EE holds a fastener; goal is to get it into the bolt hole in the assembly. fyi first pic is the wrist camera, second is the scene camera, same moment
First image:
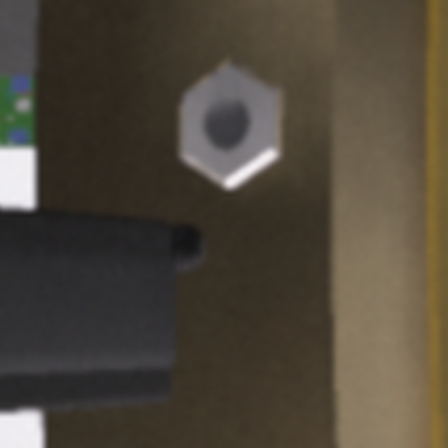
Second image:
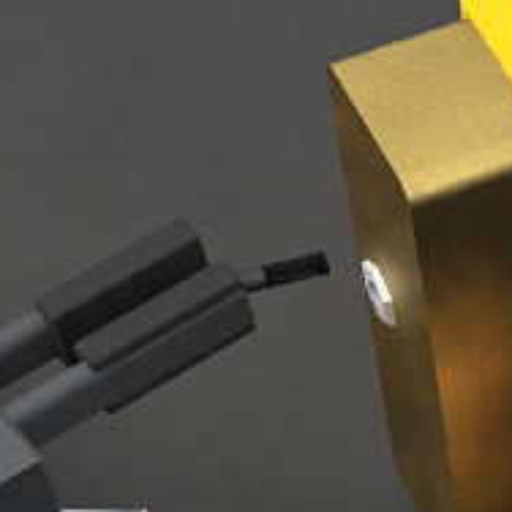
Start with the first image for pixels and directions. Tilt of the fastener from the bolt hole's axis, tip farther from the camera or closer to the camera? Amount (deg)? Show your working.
Tip at x=186, y=245
10 mm back along its center line: x=123, y=262
If it were straight, that would be at x=118, y=249
The difference has a component of 5.5 px closer to the camera
At about 10.36 px/mm, that's 5.5 / 10.36 = 0.5 mm
Its rear end leans asin(0.5 / 10) = 3° that way, so its tip points farther from the camera
So: 3° farther
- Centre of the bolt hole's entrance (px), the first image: x=226, y=123
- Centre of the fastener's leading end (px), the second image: x=326, y=262
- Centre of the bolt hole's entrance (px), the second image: x=374, y=294
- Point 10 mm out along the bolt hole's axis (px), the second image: x=315, y=316
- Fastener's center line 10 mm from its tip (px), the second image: x=264, y=277
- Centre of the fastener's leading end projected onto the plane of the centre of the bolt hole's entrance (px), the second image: x=366, y=248
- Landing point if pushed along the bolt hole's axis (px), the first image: x=226, y=243
